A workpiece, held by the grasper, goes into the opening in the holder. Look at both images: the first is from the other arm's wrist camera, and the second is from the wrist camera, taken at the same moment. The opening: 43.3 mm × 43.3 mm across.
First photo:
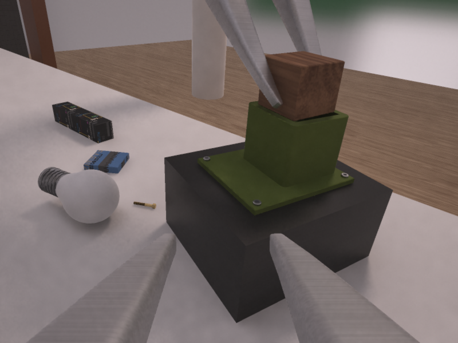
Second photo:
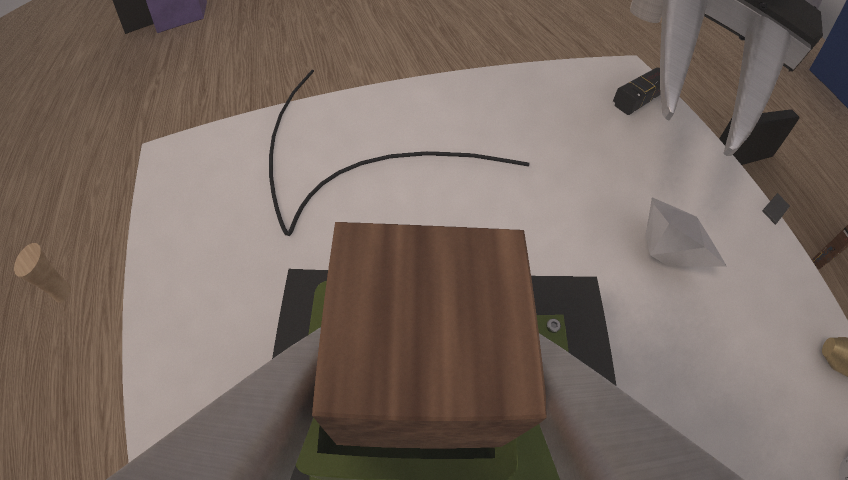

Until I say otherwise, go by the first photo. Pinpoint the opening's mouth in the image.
[297, 108]

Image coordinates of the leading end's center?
[295, 108]

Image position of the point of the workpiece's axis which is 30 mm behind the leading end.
[301, 67]

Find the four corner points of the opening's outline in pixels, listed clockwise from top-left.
[257, 103], [299, 98], [339, 114], [295, 122]

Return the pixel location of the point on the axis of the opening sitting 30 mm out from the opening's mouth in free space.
[304, 68]

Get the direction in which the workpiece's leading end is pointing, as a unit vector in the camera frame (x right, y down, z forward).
[-0.03, 0.86, 0.51]

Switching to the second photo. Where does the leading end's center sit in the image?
[419, 372]

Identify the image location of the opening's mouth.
[408, 375]

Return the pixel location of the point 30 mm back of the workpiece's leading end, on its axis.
[429, 325]

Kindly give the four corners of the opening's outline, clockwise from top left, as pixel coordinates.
[333, 297], [487, 302], [495, 458], [317, 452]

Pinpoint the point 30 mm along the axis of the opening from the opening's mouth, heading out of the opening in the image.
[407, 330]

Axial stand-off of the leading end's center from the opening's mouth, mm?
0.9 mm

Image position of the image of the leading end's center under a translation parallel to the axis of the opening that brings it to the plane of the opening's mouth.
[419, 373]

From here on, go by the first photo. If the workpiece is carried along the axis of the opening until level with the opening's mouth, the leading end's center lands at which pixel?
[295, 109]

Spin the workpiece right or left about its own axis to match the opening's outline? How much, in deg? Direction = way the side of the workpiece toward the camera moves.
left, 0.8°

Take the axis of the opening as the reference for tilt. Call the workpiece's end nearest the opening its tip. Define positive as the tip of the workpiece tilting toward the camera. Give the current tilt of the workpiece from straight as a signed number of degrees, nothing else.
-1.7

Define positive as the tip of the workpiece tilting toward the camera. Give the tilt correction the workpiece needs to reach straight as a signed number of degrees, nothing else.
1.7

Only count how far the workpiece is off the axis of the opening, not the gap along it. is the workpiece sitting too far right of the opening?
no

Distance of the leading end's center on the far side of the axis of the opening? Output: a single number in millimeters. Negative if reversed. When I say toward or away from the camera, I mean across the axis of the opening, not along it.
-2.6

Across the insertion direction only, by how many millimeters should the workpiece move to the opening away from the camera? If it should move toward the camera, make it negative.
+2.6 mm

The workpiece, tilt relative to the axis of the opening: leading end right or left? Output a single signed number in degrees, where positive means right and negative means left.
1.6

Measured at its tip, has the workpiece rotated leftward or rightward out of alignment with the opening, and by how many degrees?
Rightward, 1.6°

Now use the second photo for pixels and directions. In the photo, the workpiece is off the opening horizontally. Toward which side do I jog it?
The left side

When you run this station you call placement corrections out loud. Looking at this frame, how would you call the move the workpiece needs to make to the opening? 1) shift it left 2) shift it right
1

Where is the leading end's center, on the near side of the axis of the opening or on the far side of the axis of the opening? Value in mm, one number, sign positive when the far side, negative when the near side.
0.6
